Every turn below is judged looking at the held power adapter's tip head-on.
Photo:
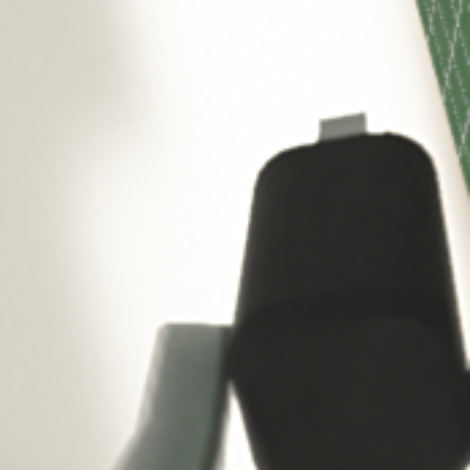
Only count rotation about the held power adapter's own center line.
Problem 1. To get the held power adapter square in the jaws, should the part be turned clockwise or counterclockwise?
counterclockwise
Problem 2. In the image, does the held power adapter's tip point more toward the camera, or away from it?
away
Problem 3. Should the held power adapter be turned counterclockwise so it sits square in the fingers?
yes
